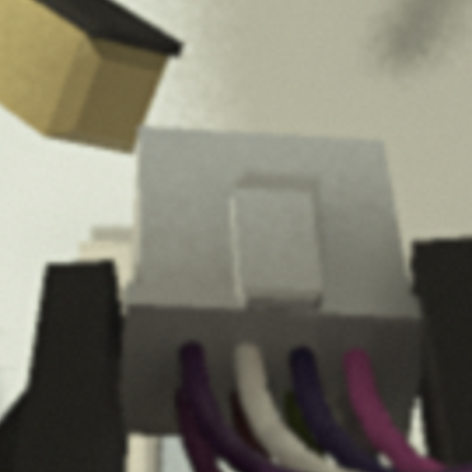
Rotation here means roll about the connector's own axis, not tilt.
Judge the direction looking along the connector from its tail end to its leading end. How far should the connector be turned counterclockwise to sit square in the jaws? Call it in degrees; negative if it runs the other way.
+8.5

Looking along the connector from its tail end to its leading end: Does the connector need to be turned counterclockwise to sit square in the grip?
yes
